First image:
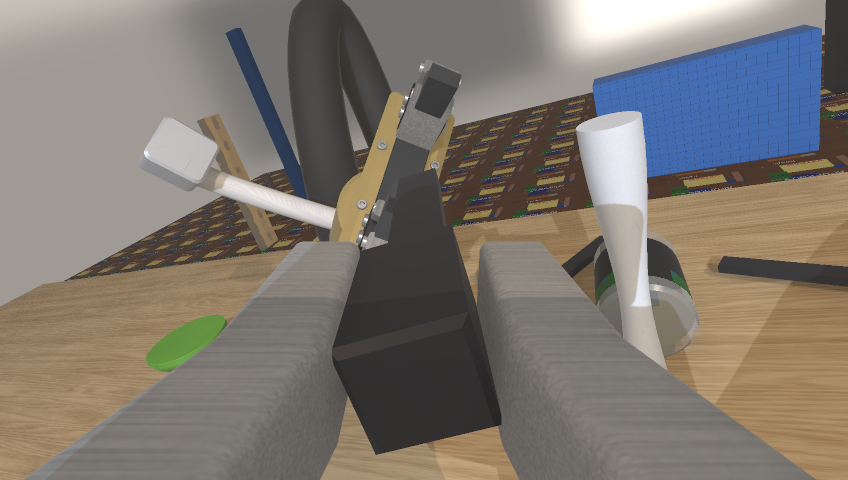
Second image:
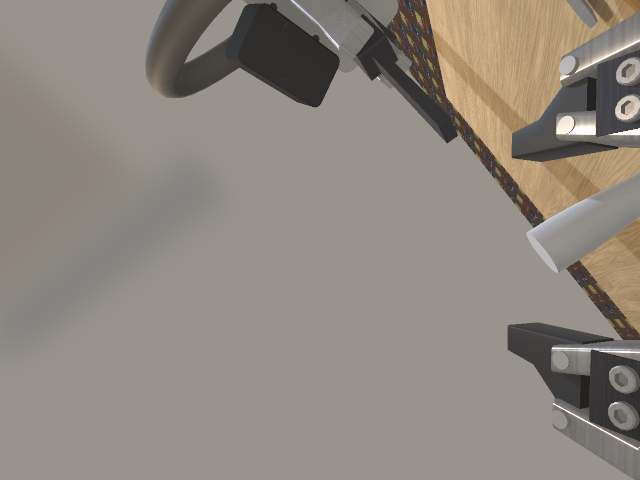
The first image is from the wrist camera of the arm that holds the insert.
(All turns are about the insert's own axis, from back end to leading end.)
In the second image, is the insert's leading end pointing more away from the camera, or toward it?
toward
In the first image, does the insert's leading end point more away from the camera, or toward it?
away
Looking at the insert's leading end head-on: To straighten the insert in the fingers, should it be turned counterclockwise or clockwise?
counterclockwise
